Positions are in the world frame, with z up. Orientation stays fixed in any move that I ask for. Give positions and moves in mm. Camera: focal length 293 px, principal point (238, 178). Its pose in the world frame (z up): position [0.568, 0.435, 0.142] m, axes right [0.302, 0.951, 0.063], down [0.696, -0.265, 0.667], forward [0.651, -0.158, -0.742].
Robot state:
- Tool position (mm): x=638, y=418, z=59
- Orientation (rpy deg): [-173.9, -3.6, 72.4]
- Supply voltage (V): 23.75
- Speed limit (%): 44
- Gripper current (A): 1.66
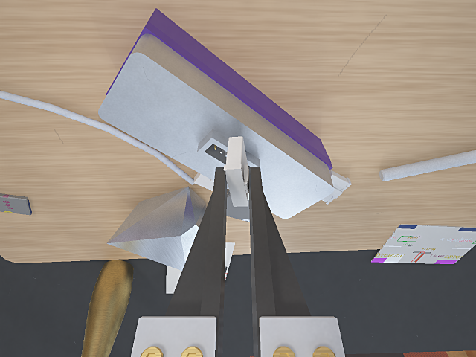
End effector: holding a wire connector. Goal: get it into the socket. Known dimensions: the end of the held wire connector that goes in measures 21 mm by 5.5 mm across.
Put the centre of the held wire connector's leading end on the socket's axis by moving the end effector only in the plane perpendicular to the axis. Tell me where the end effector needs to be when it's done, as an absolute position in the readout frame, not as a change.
x=641, y=412, z=58
